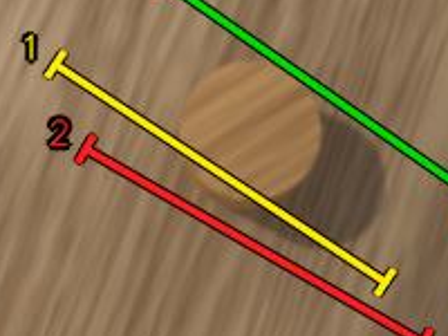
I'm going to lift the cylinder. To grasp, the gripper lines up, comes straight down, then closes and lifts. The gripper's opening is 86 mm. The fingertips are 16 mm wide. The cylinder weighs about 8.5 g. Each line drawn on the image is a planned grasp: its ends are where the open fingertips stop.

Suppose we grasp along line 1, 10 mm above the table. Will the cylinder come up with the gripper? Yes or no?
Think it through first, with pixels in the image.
Open fingertips: (55, 64) and (385, 282)
Way in: clear.
The fingers overlap it by 11 mm from their tips.
Width at the pads: 28 mm
Once gripped, the pads press on it about 10° from head-on.
Weight: about 8.5 g
Center of mass: (248, 139), 9 mm horizontally from the middle of where it's gripped
The pads can hold that.
Answer: Yes
